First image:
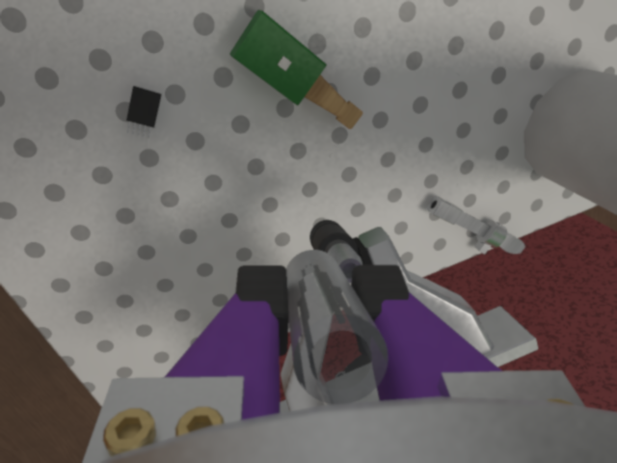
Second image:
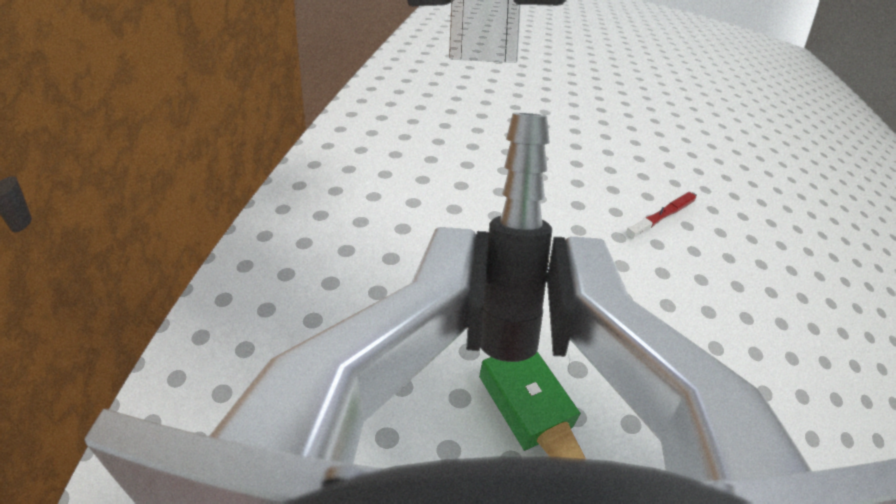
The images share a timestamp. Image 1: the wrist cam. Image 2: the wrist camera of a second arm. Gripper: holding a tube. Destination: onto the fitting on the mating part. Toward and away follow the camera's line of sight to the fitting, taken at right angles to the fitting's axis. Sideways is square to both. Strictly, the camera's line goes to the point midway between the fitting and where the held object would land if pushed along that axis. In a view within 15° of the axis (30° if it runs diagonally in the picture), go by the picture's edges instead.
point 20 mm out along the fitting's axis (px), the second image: x=536, y=8
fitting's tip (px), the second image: x=529, y=114
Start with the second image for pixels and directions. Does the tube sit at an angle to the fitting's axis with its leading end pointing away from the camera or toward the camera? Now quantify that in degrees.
0°
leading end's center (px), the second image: x=483, y=61
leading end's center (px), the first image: x=312, y=277
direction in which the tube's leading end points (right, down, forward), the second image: [-0.04, 0.93, 0.36]
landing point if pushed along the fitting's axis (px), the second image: x=480, y=108
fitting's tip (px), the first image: x=350, y=270
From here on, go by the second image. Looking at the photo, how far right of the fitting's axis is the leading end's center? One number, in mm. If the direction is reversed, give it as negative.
-9
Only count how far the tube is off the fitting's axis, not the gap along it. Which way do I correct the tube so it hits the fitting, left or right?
right
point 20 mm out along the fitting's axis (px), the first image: x=366, y=294
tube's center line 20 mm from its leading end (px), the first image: x=322, y=304
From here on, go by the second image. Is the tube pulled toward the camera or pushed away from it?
pushed
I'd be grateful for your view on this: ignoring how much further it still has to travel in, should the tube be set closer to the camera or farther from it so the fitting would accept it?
closer
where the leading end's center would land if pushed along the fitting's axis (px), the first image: x=309, y=267
